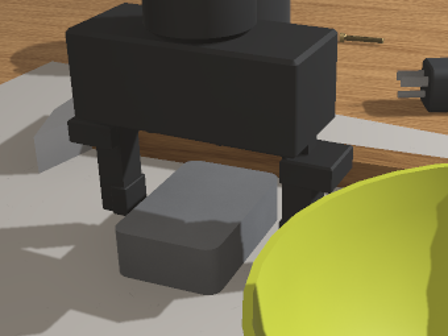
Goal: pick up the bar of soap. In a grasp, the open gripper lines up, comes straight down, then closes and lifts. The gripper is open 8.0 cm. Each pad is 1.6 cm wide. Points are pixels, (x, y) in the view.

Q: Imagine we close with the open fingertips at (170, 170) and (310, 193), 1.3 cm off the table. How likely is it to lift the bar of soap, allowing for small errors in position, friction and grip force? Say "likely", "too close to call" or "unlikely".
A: too close to call
